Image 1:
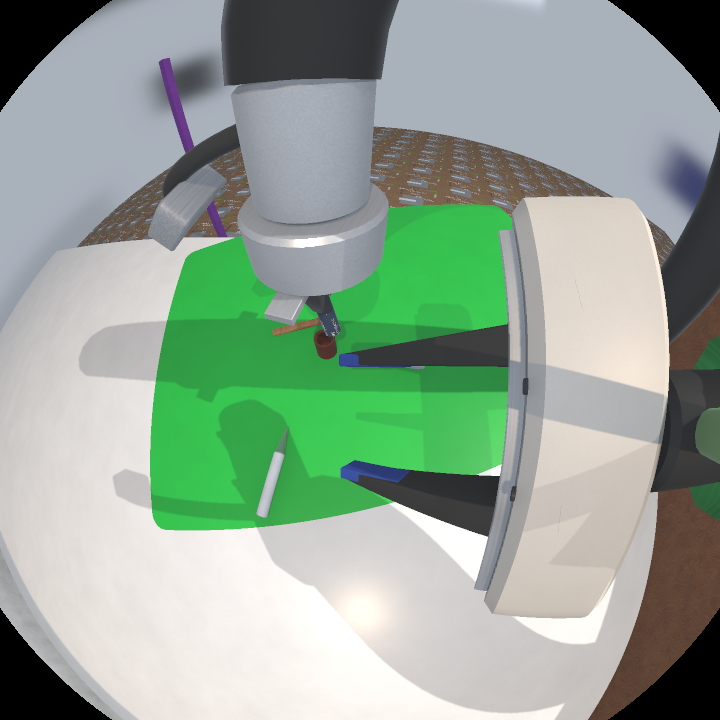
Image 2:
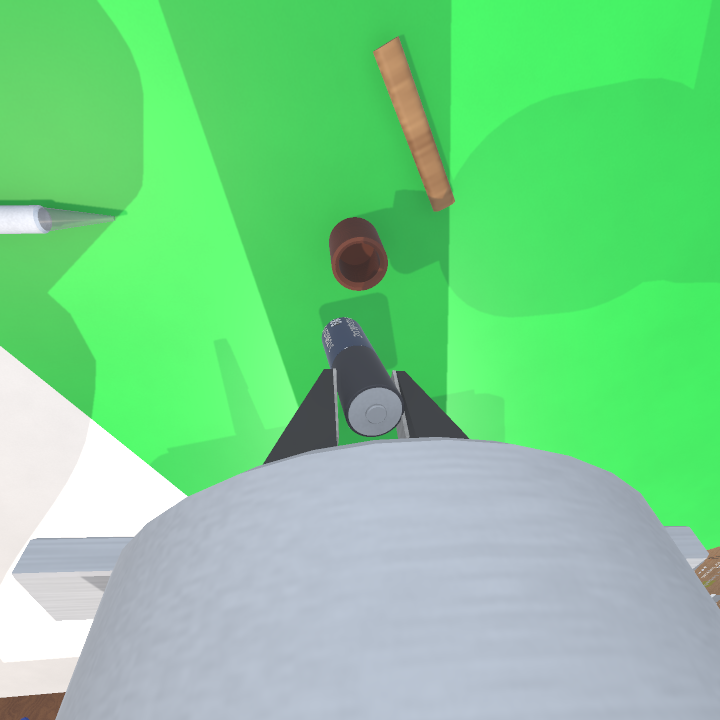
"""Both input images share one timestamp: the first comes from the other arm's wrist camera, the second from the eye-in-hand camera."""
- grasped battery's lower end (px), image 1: (333, 330)
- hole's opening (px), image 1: (324, 337)
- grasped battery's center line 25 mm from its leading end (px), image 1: (324, 309)
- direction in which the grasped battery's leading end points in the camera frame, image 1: [0.19, 0.60, 0.78]
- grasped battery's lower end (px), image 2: (342, 336)
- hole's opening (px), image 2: (359, 265)
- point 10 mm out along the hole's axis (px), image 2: (362, 276)
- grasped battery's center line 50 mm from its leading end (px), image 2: (375, 412)
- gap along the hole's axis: 2.68 cm
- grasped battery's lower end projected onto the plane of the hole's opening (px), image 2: (337, 300)
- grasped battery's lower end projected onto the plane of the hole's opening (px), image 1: (336, 347)
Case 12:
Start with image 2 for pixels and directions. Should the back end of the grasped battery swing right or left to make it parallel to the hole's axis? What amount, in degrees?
left, 7°
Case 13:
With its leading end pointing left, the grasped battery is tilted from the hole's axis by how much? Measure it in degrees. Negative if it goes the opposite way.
7
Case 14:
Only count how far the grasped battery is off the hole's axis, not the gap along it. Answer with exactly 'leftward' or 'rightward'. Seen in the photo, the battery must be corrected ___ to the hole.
rightward
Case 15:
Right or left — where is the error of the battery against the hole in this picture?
Left
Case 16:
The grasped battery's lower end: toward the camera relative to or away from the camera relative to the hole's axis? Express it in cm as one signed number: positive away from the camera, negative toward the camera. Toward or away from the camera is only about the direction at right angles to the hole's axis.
1.29
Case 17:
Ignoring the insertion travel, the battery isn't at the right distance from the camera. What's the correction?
Bring it closer to the camera.
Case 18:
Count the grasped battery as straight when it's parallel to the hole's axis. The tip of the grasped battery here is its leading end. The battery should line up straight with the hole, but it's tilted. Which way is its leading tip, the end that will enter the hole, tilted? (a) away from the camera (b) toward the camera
a
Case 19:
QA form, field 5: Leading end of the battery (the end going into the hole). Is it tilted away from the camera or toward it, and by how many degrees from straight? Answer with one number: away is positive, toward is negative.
10°
